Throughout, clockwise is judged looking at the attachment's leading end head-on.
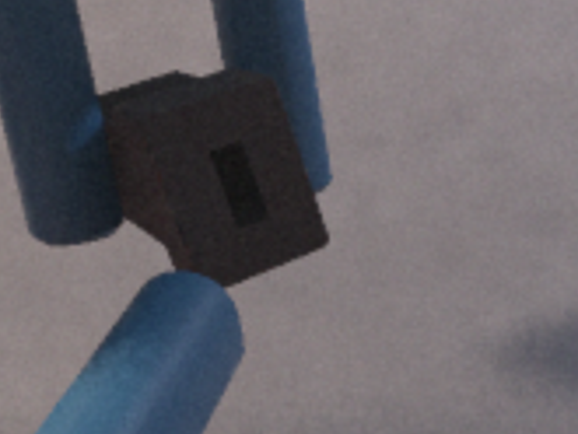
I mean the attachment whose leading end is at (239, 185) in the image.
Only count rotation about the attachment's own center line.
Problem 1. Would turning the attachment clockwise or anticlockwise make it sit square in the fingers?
Clockwise
